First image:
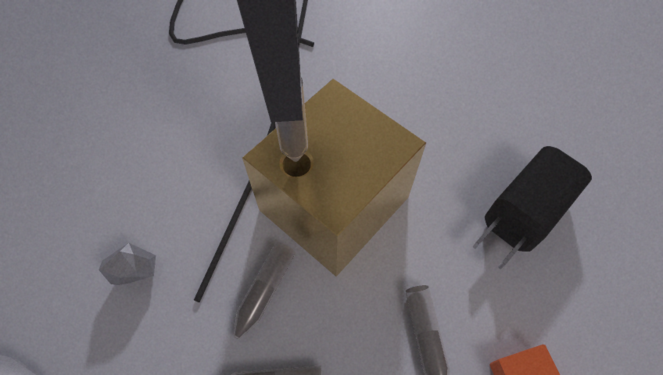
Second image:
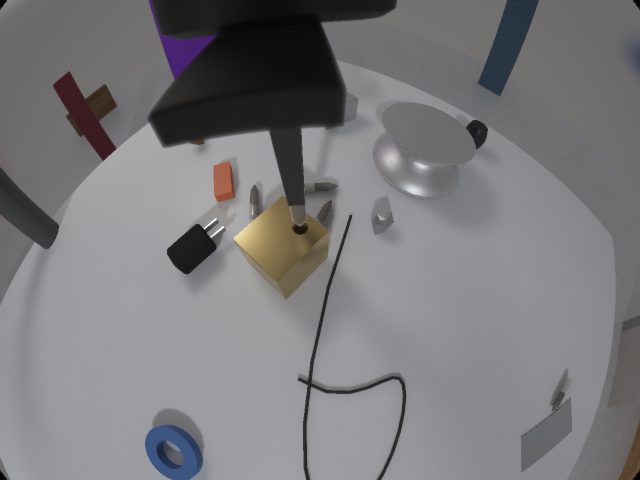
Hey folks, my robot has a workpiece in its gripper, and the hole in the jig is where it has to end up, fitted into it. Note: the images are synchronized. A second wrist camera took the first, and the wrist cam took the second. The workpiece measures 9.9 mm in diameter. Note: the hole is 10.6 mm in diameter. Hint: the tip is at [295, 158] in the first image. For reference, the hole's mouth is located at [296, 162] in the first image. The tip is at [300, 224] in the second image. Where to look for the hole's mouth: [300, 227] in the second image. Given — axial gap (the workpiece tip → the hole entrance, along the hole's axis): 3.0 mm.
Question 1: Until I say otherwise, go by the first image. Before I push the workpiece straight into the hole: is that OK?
Yes. It's lined up and straight, so push it straight in.

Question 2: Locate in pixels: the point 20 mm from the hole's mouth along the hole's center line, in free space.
[292, 131]

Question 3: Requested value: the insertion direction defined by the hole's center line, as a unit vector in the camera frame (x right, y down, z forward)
[0.00, 0.47, 0.88]

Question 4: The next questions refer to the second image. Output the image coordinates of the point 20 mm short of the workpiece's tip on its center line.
[298, 208]

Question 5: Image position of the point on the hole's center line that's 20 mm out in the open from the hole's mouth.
[298, 210]

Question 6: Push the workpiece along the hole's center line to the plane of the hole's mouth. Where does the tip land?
[300, 227]

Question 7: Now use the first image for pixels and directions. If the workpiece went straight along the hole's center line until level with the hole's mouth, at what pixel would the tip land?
[296, 162]
